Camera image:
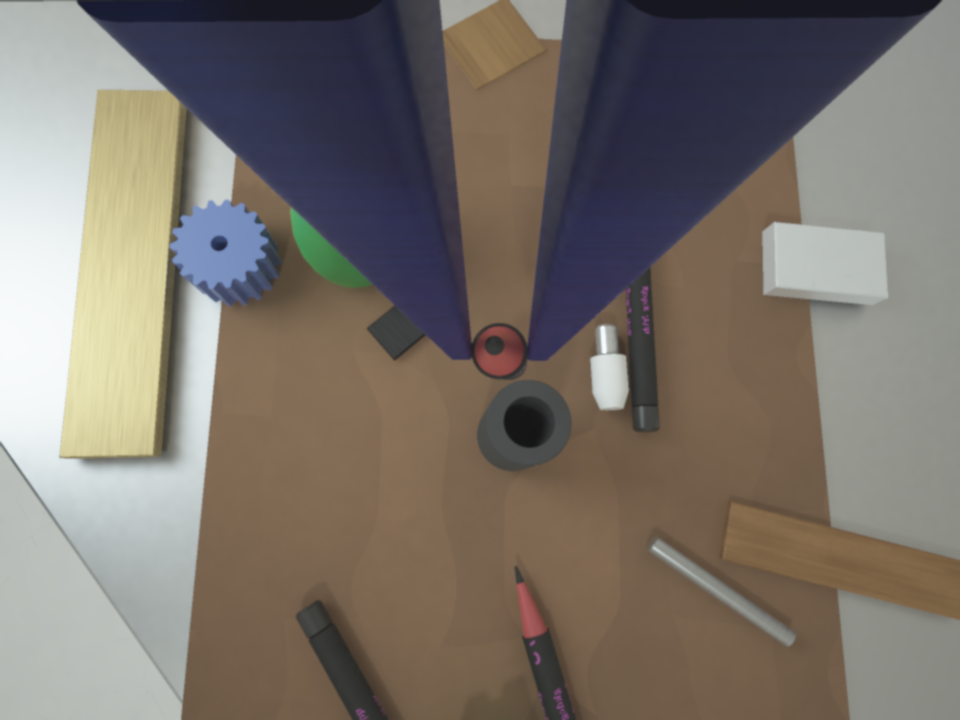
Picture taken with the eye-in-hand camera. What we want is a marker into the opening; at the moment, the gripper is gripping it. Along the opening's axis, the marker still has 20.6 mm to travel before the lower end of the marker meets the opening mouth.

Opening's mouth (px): (529, 421)
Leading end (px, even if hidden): (509, 362)
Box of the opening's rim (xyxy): [503, 396, 555, 448]
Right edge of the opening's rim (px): (555, 422)
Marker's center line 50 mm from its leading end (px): (504, 357)
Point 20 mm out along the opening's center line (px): (538, 414)
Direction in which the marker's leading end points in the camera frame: [0.07, 0.03, 1.00]
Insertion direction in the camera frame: [-0.07, 0.21, 0.98]
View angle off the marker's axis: 2°
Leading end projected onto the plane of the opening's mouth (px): (503, 374)
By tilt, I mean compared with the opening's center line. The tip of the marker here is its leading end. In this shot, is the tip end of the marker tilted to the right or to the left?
It's tilted to the right.
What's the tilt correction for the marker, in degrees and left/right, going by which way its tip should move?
8° left
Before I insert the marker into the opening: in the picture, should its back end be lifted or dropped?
Lifted
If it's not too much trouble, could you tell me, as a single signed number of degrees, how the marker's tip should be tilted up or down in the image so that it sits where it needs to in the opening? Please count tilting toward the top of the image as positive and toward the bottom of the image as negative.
-10°
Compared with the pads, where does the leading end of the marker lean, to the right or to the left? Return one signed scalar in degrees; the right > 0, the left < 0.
2
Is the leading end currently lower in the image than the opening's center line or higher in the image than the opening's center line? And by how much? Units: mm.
Higher, 16.4 mm
